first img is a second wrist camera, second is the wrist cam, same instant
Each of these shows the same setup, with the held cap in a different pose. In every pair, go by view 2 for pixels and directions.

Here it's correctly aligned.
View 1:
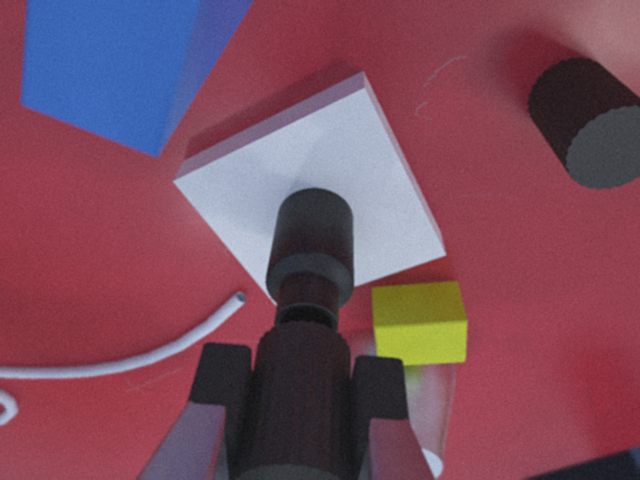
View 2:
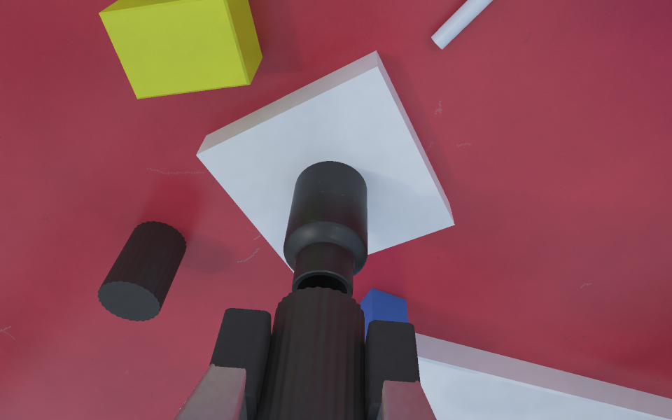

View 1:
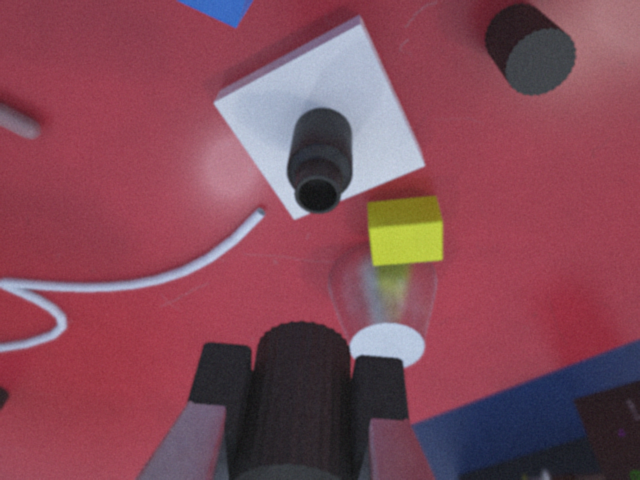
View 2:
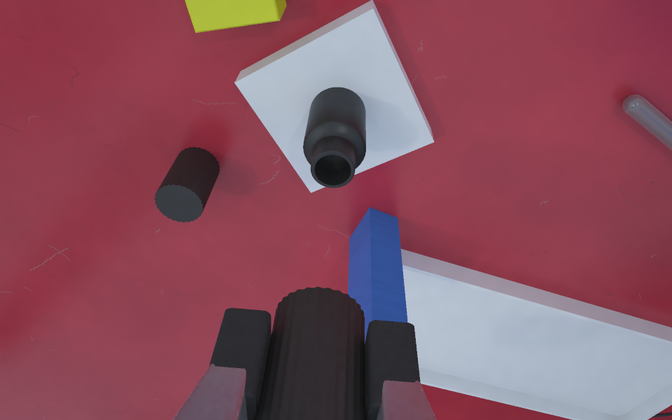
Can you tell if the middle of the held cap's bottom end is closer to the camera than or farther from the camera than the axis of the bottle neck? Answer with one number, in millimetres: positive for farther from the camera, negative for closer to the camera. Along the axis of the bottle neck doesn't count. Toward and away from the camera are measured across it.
-0.4
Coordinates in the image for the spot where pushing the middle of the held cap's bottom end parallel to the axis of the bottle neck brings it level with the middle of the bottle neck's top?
(332, 169)

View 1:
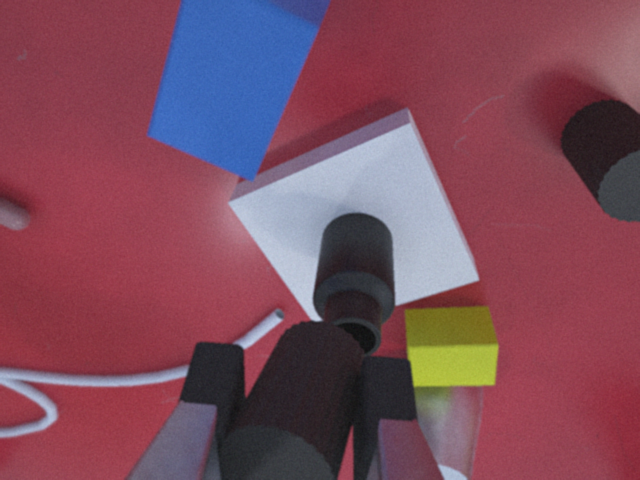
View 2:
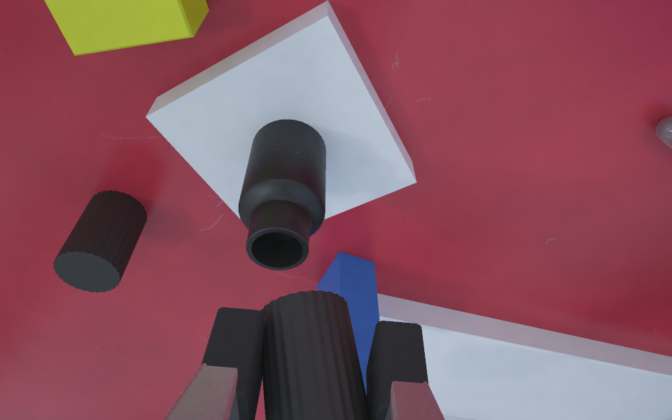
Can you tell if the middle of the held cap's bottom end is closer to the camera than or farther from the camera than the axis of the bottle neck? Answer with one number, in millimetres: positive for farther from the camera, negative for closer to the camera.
6.4
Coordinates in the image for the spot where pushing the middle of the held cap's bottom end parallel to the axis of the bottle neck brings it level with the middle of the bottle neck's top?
(305, 269)
